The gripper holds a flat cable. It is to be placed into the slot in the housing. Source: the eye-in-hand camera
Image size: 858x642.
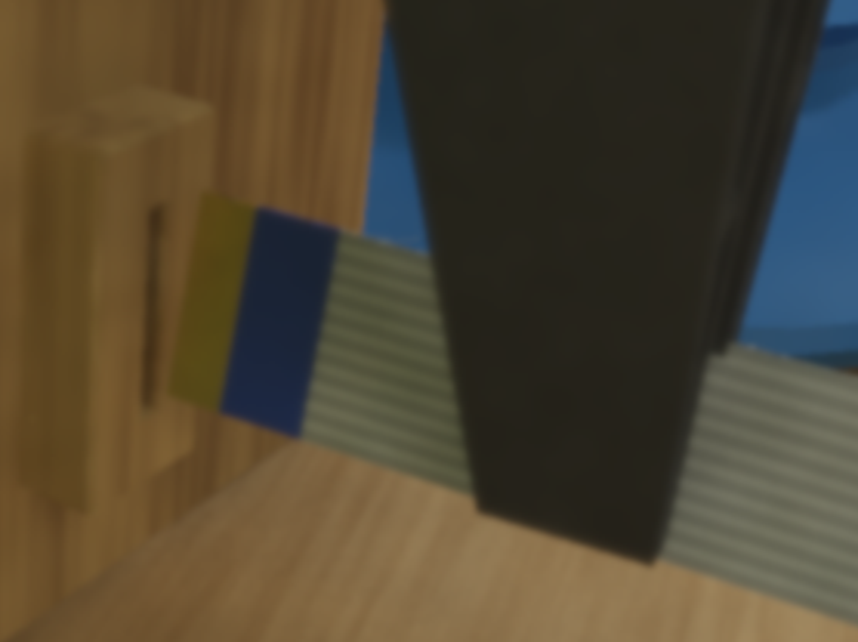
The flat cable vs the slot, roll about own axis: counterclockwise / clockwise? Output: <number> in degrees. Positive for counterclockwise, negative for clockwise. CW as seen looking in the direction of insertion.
-12
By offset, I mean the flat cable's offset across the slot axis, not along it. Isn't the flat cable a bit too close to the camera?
Yes
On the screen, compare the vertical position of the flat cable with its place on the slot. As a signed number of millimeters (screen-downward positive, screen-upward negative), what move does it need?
+2 mm
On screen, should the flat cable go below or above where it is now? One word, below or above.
below
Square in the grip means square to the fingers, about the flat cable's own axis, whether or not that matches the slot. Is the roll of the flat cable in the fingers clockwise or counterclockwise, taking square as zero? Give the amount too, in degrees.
clockwise, 29°
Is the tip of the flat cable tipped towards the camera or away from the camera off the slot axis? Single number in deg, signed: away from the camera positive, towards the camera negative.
-3
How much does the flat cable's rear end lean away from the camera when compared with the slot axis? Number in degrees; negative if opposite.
3
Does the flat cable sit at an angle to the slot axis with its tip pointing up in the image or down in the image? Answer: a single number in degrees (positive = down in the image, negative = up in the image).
1
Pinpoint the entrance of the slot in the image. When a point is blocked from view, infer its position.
(154, 313)
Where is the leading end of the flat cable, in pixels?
(186, 294)
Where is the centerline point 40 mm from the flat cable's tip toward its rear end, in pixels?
(782, 480)
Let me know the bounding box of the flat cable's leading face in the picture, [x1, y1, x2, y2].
[166, 190, 206, 395]
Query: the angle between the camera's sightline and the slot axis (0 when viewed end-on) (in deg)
60°
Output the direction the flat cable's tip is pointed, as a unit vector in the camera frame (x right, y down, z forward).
[-0.88, -0.29, 0.38]
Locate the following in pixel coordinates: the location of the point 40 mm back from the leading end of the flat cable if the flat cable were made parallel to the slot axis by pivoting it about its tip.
(773, 487)
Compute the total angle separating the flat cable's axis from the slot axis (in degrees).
3°
